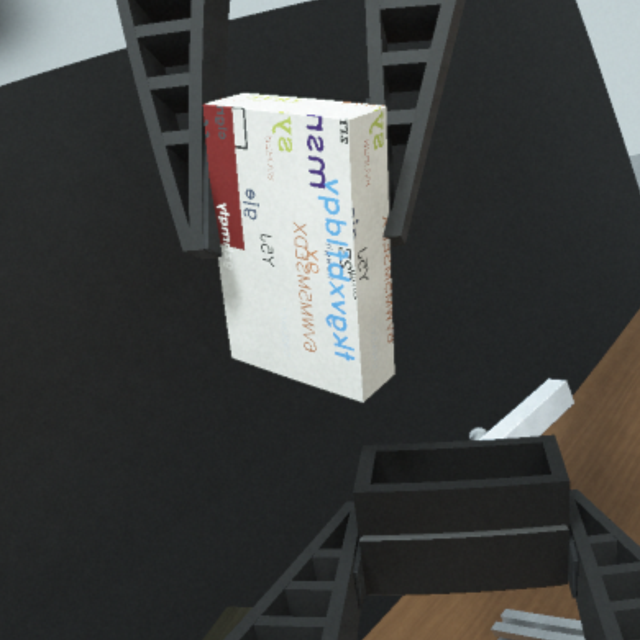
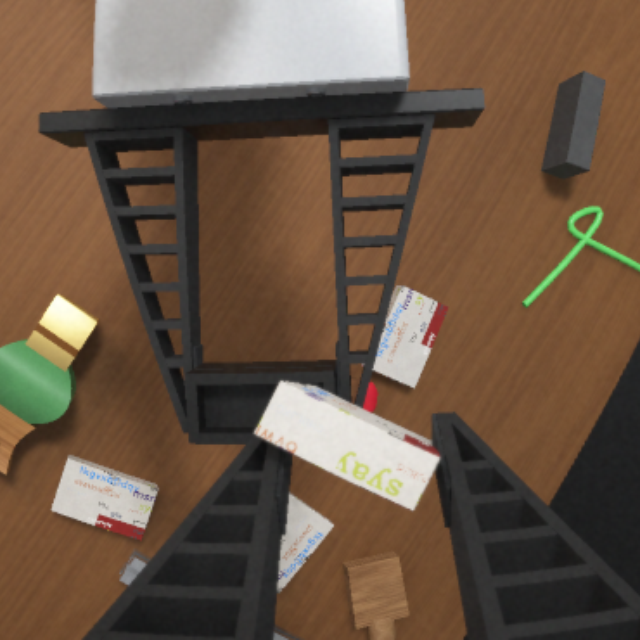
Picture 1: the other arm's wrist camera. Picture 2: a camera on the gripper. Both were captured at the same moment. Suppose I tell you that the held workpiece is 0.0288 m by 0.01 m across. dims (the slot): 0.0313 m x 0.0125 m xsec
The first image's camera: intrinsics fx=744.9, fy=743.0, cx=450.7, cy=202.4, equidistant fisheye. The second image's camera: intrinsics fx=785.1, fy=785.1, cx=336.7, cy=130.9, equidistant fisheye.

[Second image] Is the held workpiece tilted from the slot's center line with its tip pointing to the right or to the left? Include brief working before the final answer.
Tip at [364, 434]
30 mm back along its center line: [354, 441]
If it were straight, that would be at [363, 469]
The difference has a component of 9.3 px to the left
At about 5.52 px/mm, that's 9.3 / 5.52 = 1.7 mm
Its tail end leans asin(1.7 / 30) = 3° that way, so its tip points to the right
Answer: Right
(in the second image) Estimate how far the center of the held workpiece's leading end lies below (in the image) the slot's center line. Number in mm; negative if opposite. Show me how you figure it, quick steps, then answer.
Tip at [364, 434], slot at [260, 408]
Gap along the axis ≈ 18.9 mm
Pushed straight in, it lands at [365, 417]
Its miss has a component of 7.3 px toward the bottom of the picture
Scale that way ≈ 3.96 px/mm
Offset = 7.3 / 3.96 = 1.8 mm
Answer: 1.8
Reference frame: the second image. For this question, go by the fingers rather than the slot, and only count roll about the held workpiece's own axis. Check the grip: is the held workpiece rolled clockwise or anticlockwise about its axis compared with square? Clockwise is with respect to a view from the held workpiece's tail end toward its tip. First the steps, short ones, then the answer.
Across its tip, its midline runs from [306, 406] to [423, 462]
Square in the fingers, that would run from [299, 436] to [430, 430]
So it's rolled about 29° clockwise
Answer: Clockwise
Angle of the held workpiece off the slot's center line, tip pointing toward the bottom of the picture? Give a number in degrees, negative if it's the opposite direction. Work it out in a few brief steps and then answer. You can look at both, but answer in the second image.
Tip at [364, 434]
30 mm back along its center line: [354, 441]
If it were straight, that would be at [363, 469]
The difference has a component of 27.5 px toward the top of the picture
At about 5.2 px/mm, that's 27.5 / 5.2 = 5.3 mm
Its tail end leans asin(5.3 / 30) = 10° that way, so its tip points toward the bottom of the picture
Answer: 10
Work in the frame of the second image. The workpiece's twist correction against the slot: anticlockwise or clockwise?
The twist correction is anticlockwise.
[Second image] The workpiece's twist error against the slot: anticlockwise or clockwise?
The twist error is clockwise.
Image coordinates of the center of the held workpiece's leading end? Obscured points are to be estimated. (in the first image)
[310, 367]
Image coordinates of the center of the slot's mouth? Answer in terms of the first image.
[460, 463]
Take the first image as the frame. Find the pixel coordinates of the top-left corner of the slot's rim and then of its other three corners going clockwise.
[375, 451], [542, 442], [551, 474], [370, 484]
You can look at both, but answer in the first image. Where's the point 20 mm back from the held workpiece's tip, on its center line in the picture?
[301, 264]
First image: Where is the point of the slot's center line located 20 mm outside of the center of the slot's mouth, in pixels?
[454, 361]
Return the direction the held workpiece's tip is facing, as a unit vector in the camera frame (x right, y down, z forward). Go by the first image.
[0.00, 0.95, 0.32]
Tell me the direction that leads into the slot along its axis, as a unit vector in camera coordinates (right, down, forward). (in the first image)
[0.05, 0.99, 0.15]
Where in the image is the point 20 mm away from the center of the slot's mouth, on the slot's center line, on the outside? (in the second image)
[247, 425]
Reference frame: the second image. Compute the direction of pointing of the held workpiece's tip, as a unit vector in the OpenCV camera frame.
[0.10, 0.34, 0.94]
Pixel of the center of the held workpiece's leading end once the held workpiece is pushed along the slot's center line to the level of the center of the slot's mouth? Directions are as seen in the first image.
[322, 460]
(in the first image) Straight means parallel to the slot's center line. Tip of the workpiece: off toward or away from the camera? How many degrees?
Away, 11°
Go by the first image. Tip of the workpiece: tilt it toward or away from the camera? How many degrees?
Toward, 11°
